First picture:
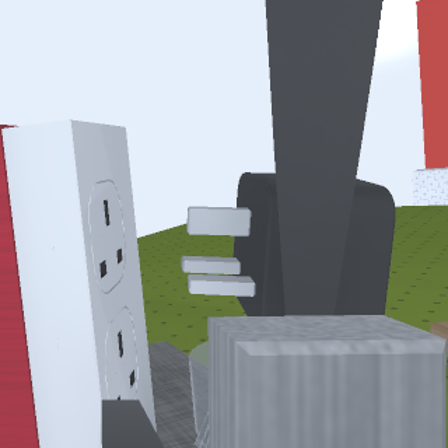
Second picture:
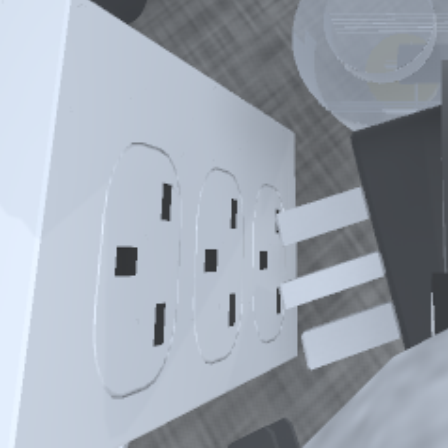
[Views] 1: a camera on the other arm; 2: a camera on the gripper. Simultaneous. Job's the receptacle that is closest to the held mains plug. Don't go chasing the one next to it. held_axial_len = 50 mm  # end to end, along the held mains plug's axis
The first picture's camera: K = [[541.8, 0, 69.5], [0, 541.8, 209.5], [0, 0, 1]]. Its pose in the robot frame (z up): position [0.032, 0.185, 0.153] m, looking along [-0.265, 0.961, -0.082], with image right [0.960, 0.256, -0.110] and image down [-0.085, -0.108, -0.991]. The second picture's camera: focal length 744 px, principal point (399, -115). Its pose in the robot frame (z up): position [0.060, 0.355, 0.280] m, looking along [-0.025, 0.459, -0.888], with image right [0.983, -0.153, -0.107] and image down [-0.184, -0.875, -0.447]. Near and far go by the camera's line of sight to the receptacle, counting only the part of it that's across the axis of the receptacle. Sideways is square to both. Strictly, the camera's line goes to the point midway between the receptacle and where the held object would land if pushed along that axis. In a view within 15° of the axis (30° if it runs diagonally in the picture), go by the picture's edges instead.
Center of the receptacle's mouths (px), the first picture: (109, 234)
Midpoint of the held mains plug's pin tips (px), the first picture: (186, 243)
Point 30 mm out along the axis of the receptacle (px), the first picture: (198, 228)
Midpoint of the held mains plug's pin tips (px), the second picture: (286, 292)
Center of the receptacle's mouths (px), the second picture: (143, 261)
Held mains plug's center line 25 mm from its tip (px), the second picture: (414, 249)
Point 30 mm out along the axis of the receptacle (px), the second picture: (299, 246)
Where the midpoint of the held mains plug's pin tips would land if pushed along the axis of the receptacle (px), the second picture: (148, 305)
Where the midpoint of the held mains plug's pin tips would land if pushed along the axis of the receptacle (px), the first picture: (104, 248)
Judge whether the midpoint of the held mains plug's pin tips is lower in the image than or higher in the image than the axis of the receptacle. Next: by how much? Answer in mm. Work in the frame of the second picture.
Lower, 7 mm
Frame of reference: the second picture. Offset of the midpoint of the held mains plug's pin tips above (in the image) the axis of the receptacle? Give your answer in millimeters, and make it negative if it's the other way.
-7
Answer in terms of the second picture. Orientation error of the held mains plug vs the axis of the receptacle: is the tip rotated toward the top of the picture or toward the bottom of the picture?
Down
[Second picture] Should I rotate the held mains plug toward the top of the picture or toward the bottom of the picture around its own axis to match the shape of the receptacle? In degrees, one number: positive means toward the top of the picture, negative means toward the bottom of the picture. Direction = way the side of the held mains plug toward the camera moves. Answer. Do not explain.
3
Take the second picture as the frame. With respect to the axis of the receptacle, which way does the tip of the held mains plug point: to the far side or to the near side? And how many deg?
Near side, 8°
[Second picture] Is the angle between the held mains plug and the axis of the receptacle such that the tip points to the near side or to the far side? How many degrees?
Near side, 8°
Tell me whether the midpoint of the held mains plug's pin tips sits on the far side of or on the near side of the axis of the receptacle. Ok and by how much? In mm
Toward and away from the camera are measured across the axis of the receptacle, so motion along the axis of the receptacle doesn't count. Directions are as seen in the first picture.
Near side, 7 mm
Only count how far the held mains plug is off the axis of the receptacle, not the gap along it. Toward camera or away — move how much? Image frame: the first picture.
7 mm away from the camera.
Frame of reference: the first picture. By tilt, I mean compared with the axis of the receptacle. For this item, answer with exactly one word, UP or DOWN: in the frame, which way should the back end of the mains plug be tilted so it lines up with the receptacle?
UP
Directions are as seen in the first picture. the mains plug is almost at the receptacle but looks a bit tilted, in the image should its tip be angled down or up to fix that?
its tip should be angled down.
